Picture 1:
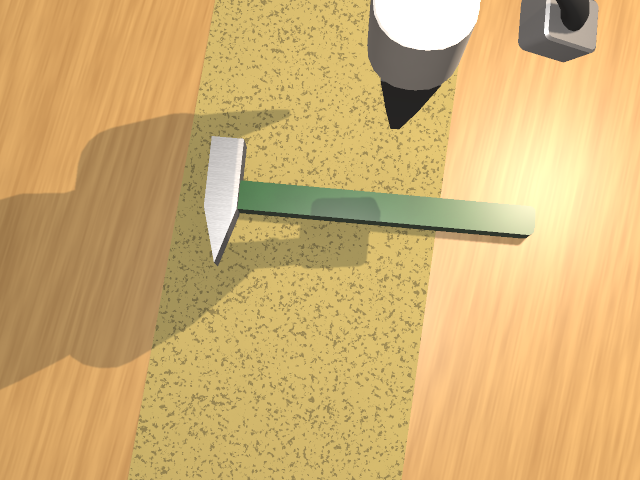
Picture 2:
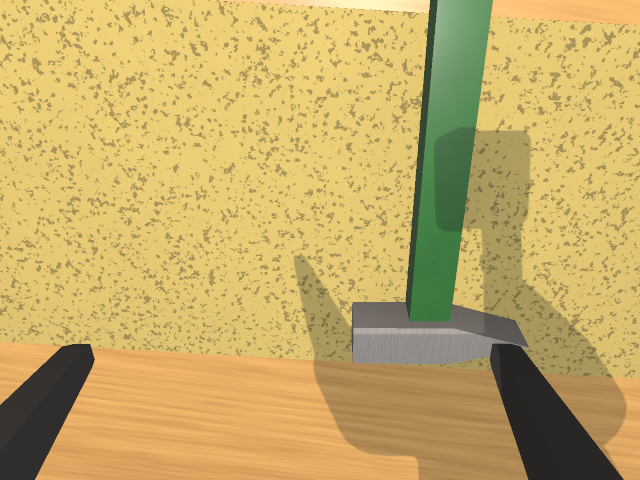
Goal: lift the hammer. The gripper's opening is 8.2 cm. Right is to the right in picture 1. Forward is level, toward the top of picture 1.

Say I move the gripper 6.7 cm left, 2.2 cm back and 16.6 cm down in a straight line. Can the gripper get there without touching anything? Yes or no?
No
